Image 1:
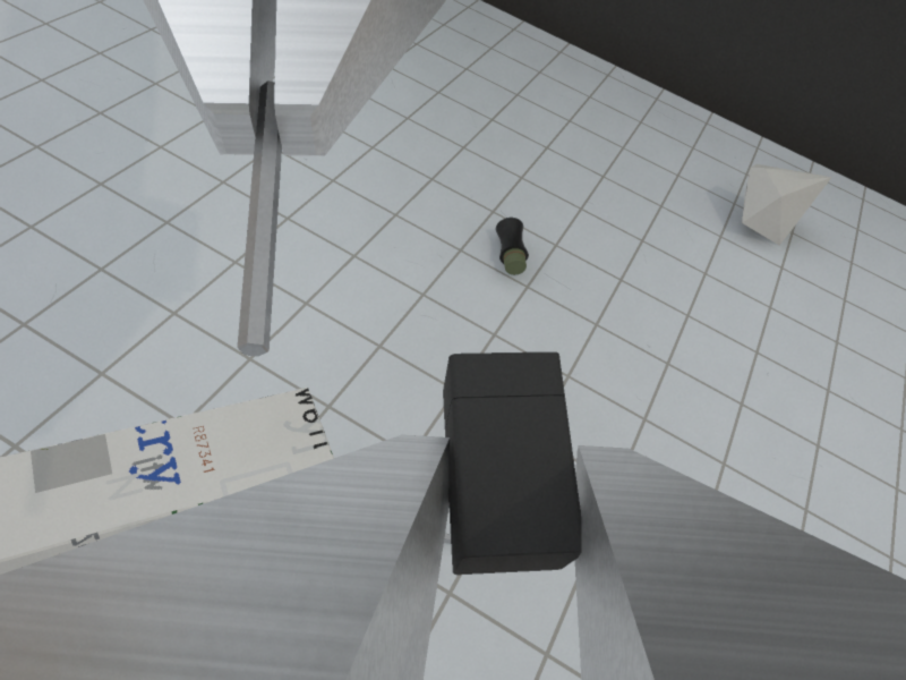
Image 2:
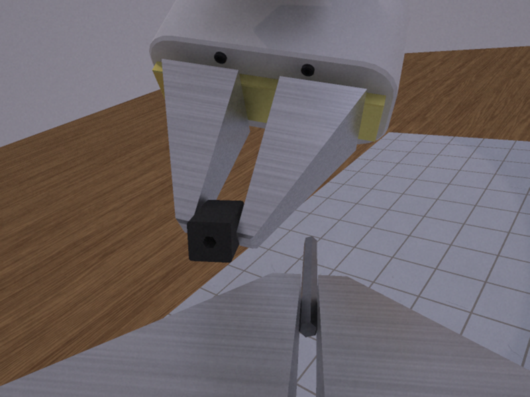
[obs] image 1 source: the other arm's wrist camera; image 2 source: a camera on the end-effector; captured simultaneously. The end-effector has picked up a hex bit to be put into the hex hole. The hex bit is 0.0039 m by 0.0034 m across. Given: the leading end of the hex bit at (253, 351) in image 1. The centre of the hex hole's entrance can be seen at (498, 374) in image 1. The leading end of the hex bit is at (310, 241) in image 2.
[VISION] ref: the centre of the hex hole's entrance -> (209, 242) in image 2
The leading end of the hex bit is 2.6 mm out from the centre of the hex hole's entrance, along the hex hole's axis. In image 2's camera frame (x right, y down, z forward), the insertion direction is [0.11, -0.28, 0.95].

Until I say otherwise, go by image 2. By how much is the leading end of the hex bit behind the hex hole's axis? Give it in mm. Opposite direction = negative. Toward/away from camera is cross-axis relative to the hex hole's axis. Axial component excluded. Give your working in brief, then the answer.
Image 2: leading end at (310, 241), hex hole at (209, 242)
Image 1: leading end at (253, 351), hex hole at (498, 374)
Let g be the gap along the axis, d the offset away from image 2's camera, and s the offset to the right in image 2
s ≈ 28.7 mm
In image 2 it looks -15.8 mm out along the axis: 0.45 g + 0.87 d - 0.22 s = -15.8
In image 1 it looks 5.6 mm out along the axis: 0.92 g - 0.39 d - 0.06 s = 5.6
Solving: g = 2.7 mm, d = -12.3 mm
=> -12.3

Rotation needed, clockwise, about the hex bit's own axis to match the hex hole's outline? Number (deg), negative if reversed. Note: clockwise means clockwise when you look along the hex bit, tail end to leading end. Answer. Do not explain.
18
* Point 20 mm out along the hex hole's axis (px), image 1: (486, 245)
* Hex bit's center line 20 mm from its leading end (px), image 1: (262, 219)
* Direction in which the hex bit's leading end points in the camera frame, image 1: [0.06, 0.90, -0.44]
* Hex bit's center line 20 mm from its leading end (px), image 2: (309, 272)
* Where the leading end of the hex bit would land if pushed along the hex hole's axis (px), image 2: (310, 238)
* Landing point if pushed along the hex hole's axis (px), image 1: (251, 370)
